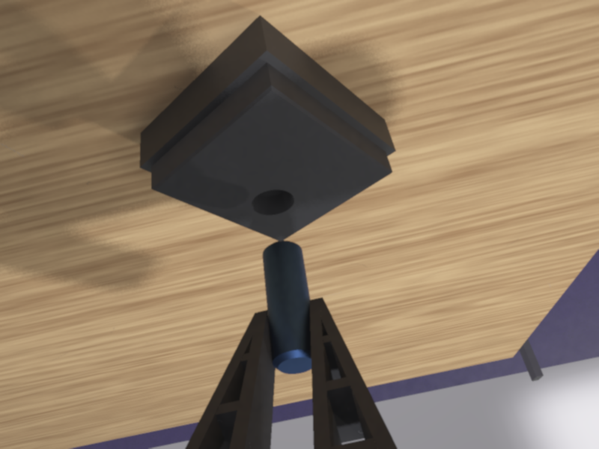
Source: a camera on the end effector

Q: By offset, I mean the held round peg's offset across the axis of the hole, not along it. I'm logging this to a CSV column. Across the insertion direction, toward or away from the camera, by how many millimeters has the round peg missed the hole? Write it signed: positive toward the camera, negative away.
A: -1.5
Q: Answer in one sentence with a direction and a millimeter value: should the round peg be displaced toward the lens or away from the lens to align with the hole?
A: It should be displaced 1.5 mm toward the lens.
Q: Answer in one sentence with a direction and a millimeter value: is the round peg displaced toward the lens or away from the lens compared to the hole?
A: It is displaced 1.5 mm away from the lens.
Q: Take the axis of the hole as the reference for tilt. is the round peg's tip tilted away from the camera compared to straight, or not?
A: yes
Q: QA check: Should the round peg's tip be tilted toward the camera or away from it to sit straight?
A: The tip should be tilted 9° toward the camera.
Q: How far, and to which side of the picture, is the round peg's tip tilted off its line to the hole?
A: 2° to the right
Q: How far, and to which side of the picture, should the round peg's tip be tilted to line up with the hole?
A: 2° to the left
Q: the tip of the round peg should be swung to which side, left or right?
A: left
